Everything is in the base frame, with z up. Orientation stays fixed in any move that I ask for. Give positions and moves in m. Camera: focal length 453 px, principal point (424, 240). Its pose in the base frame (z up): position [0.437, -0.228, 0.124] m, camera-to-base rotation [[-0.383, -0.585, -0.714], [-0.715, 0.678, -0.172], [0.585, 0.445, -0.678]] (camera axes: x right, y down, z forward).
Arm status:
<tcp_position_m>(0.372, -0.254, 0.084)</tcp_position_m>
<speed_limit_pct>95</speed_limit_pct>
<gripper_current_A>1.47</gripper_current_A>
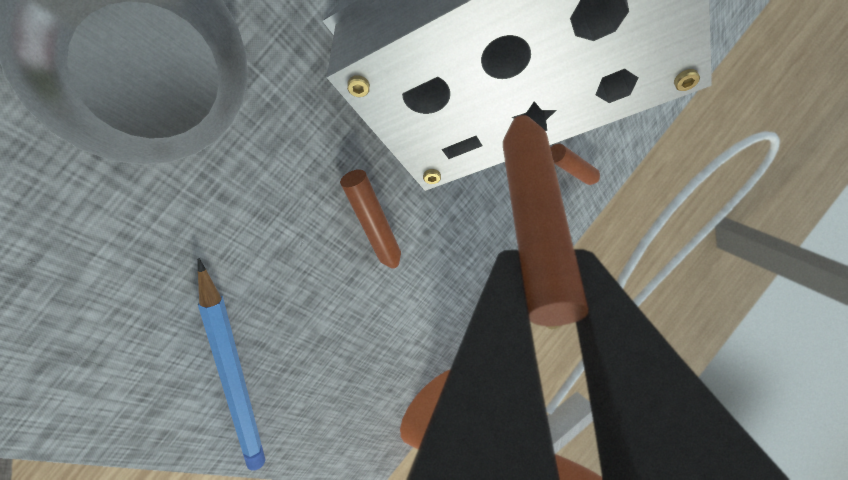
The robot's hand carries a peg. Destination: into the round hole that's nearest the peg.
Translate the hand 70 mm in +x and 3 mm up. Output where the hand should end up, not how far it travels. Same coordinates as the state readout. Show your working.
Now at (0.372, -0.254, 0.084)
Move by (0.070, 0.000, 0.003)
x: 0.372 + 0.070 = 0.442
y: -0.254 + 0.000 = -0.254
z: 0.084 + 0.003 = 0.087
Answer: (0.442, -0.254, 0.087)
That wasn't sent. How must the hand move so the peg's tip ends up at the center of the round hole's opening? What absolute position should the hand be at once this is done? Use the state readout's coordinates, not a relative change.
(0.374, -0.268, 0.066)
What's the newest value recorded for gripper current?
1.47 A
